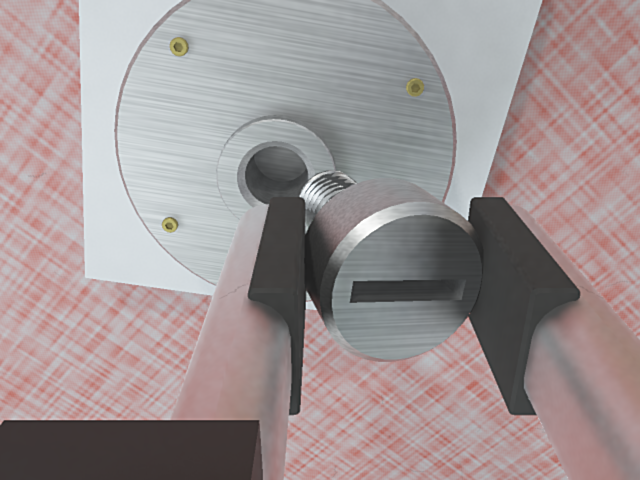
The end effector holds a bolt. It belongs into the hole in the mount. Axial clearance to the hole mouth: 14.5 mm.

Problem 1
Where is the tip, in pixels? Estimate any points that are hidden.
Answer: [328, 200]
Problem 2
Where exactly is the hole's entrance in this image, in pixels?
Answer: [276, 179]
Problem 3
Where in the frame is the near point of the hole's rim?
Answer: [278, 148]
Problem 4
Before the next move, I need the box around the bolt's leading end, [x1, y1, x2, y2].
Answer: [299, 171, 356, 227]
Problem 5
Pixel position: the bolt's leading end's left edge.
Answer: [300, 199]
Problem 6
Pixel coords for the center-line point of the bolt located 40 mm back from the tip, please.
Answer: [391, 270]
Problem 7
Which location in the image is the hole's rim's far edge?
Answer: [273, 209]
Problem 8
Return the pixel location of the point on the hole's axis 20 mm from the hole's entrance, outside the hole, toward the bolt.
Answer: [269, 207]
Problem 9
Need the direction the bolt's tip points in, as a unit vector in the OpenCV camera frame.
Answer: [-0.27, -0.38, 0.88]
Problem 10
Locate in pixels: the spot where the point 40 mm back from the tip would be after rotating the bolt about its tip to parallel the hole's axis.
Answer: [330, 282]
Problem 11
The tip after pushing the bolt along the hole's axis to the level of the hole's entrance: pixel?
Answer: [328, 180]
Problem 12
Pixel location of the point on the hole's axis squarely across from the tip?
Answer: [271, 199]
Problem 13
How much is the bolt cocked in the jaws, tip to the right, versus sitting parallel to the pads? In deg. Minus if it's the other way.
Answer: -16
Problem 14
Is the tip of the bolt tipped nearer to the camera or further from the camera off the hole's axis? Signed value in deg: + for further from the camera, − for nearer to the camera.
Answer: 4
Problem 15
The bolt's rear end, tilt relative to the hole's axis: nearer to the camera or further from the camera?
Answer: nearer
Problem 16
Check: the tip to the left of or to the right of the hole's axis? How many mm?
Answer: right, 14 mm
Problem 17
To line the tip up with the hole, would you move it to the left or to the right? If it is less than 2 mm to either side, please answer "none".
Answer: left
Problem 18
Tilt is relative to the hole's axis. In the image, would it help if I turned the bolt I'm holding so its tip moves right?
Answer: Yes
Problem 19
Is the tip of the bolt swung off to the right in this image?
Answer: No.
